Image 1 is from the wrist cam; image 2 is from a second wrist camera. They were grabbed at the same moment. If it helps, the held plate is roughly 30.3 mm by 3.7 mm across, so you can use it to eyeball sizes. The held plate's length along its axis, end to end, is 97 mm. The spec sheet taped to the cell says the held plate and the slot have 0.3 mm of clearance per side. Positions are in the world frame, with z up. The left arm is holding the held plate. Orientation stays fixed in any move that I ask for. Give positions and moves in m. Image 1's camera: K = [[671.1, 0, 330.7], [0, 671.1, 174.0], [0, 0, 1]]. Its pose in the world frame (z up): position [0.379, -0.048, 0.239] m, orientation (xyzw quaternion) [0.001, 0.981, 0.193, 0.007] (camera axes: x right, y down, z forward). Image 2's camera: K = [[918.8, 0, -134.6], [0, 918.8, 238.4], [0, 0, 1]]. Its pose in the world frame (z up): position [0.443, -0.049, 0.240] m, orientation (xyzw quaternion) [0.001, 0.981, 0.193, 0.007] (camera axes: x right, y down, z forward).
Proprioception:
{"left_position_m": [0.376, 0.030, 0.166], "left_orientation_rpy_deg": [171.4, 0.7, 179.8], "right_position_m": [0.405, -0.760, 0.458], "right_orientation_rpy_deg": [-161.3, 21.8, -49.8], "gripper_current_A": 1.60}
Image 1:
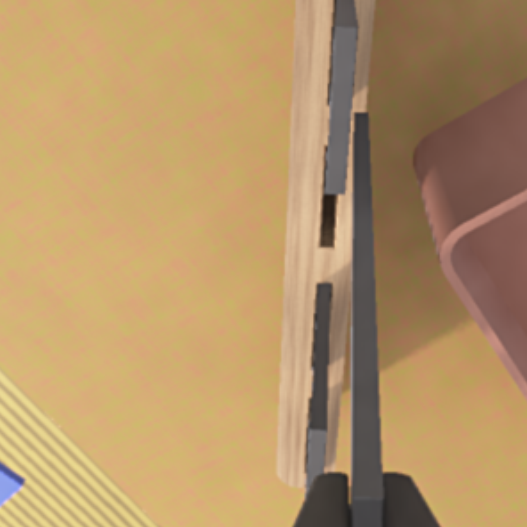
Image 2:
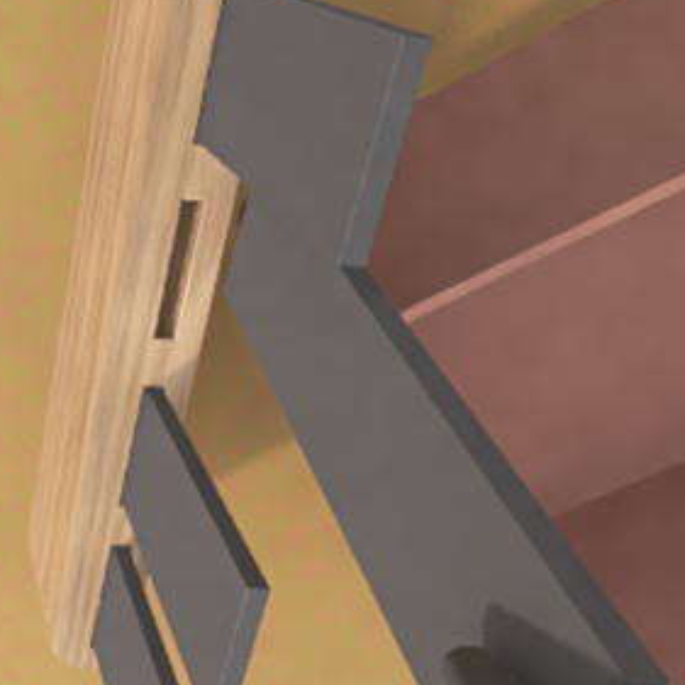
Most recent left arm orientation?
[171.4, 0.7, 179.8]
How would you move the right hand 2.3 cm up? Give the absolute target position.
[0.405, -0.760, 0.481]
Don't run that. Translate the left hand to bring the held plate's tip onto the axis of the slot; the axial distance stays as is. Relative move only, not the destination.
[0.008, 0.015, 0.000]
